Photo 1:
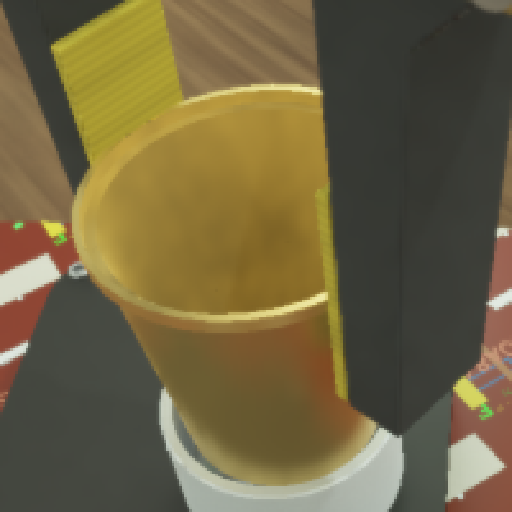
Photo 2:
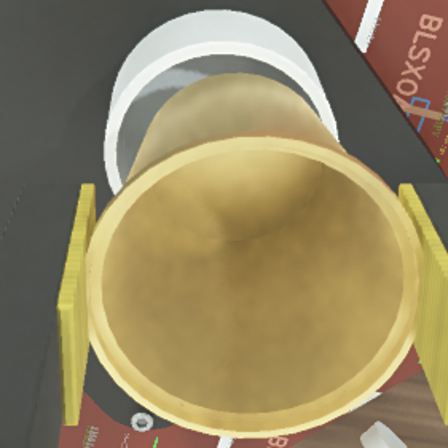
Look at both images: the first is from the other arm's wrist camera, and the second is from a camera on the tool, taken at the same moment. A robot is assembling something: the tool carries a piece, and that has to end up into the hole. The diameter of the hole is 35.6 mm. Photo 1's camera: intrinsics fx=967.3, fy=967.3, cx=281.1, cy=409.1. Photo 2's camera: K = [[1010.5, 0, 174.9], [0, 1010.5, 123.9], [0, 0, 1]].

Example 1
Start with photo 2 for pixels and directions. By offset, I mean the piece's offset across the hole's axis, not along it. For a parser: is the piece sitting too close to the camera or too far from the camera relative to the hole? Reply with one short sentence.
It is too far from the camera.
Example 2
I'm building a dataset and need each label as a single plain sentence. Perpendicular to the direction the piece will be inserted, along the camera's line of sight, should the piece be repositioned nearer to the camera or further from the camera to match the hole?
It should be repositioned nearer to the camera.
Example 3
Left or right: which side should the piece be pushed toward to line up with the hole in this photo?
left
